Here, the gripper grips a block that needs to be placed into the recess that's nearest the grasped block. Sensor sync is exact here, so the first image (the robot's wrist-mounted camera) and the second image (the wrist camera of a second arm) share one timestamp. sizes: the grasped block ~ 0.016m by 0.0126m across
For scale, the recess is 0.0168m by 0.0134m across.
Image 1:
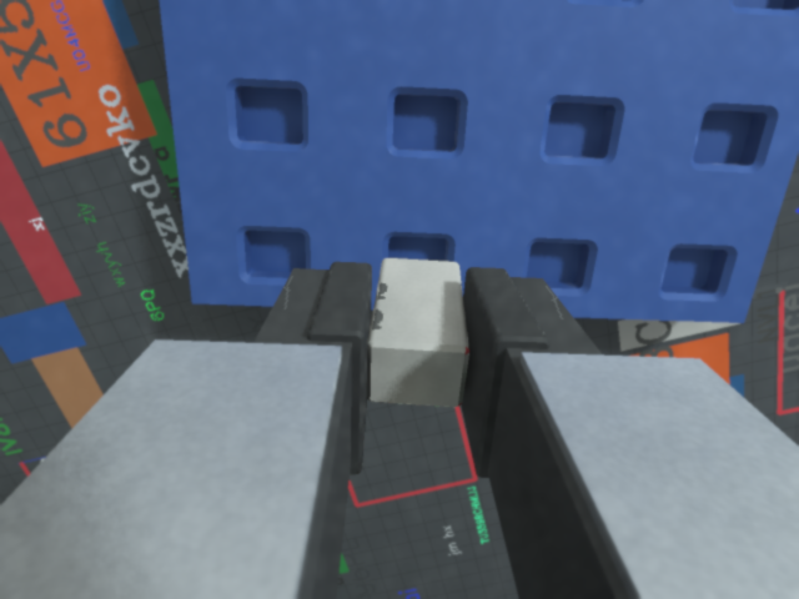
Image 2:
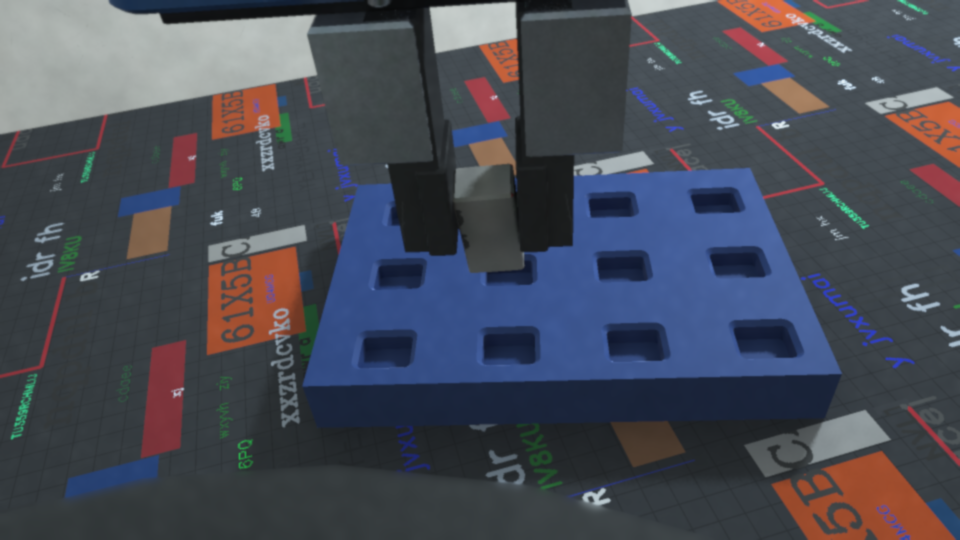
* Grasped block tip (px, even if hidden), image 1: (418, 285)
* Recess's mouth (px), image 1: (418, 262)
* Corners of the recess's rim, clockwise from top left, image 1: (388, 237), (449, 239), (446, 286), (387, 283)
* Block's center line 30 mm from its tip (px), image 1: (416, 374)
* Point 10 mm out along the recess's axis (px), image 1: (420, 273)
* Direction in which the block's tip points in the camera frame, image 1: [0.05, -0.50, 0.86]
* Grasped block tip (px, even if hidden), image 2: (496, 256)
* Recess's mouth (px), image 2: (508, 345)
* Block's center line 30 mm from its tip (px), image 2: (483, 182)
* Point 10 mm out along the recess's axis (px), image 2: (507, 323)
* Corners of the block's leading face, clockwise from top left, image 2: (472, 243), (520, 240), (521, 269), (472, 272)
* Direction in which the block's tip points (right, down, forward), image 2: [0.14, 0.62, 0.77]
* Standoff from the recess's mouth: 33.3 mm
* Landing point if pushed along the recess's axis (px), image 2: (502, 334)
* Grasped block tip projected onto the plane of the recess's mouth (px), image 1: (412, 245)
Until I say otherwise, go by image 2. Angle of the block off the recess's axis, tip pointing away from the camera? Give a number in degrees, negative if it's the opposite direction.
10
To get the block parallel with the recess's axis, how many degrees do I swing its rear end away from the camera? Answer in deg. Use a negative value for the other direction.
10
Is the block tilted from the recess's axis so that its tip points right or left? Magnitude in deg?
Right, 4 degrees
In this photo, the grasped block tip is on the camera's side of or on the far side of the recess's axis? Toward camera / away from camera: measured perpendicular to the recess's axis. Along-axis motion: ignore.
Far side
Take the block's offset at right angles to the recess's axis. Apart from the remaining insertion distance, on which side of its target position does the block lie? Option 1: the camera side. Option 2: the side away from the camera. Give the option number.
2
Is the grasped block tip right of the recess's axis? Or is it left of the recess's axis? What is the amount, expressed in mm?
Left, 1.6 mm
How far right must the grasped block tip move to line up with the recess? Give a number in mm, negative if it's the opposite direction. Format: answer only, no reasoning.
1.6
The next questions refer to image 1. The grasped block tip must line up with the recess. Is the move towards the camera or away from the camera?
Away
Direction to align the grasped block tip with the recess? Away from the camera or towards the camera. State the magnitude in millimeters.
Away, 4.9 mm
